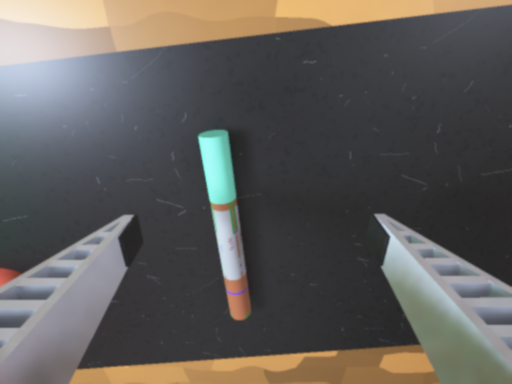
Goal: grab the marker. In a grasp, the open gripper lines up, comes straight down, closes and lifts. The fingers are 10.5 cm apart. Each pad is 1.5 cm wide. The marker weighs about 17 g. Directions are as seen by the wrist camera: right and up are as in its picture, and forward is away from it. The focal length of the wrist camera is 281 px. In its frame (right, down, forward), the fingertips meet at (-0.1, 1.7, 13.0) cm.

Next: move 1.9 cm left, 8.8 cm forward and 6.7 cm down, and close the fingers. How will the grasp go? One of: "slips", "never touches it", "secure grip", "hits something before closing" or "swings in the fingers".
secure grip

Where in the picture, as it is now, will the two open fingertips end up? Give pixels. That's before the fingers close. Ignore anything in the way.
(163, 299) and (298, 299)

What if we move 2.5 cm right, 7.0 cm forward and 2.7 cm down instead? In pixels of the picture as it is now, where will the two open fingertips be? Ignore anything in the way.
(217, 254) and (364, 253)

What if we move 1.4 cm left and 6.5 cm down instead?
(110, 369) and (337, 368)

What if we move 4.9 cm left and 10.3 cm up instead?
(36, 5) and (262, 5)

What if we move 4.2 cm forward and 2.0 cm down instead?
(169, 253) and (340, 252)

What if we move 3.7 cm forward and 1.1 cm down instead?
(166, 239) and (342, 238)

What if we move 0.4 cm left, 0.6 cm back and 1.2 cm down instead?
(126, 256) and (363, 255)
